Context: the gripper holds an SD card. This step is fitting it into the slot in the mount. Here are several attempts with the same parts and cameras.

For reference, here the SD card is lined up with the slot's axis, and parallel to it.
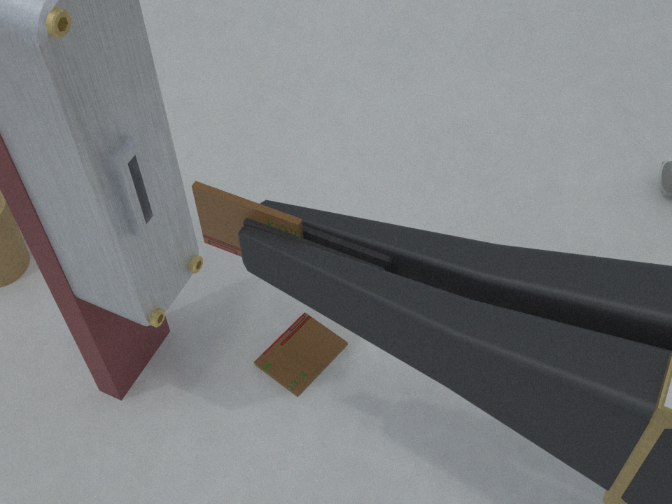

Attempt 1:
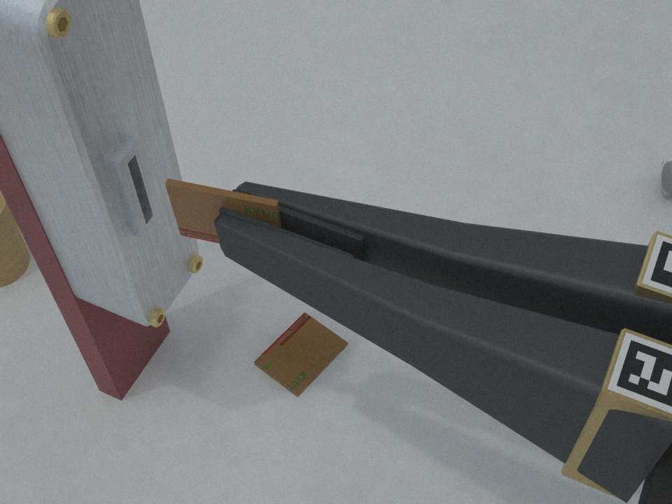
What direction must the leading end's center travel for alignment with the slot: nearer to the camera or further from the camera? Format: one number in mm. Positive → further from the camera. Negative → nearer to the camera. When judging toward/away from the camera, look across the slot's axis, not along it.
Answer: -5

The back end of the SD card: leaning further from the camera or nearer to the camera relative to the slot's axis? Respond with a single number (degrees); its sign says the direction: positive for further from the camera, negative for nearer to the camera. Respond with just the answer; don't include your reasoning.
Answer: 6

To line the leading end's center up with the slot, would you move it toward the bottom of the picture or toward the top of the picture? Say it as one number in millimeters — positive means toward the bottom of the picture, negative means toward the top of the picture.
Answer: -1

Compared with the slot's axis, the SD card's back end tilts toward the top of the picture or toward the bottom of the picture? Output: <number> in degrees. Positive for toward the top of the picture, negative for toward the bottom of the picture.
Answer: 8
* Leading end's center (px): [173, 207]
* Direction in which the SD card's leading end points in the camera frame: [-0.96, -0.20, 0.17]
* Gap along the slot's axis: 9 mm
